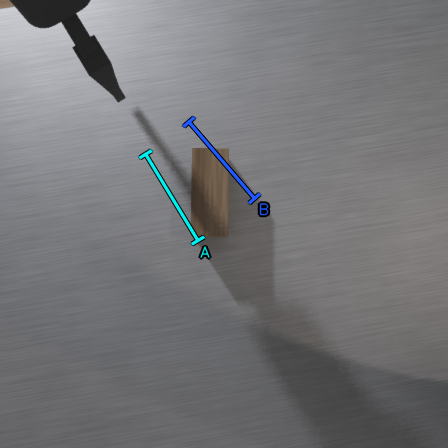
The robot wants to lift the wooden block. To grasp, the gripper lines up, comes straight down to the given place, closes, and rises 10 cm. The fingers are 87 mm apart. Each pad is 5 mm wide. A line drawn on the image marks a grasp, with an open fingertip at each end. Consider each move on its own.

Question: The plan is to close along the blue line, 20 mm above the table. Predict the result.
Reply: It slips out as the fingers close.

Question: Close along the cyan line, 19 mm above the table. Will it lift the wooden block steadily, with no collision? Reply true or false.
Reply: false

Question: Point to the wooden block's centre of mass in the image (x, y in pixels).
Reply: (210, 194)
